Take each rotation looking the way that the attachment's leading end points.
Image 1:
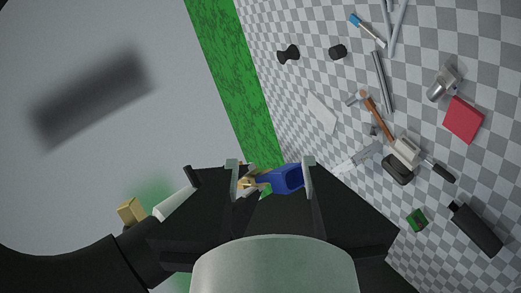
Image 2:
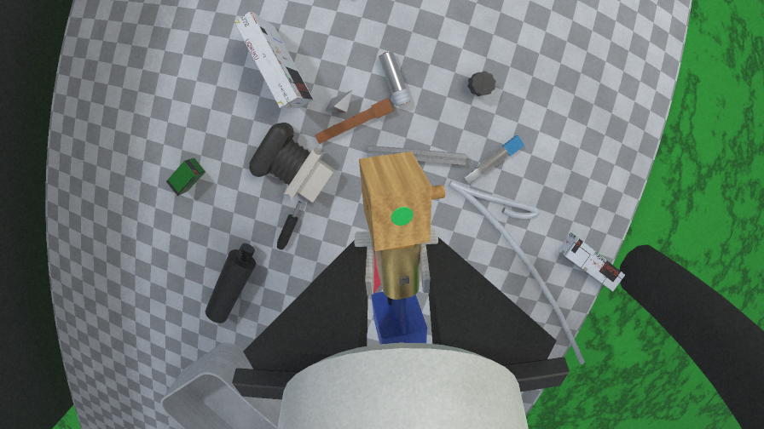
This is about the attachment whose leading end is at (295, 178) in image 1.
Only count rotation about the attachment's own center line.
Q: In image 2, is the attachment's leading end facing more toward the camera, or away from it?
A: away
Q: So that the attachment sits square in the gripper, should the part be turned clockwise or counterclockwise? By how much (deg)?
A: clockwise, 11 deg
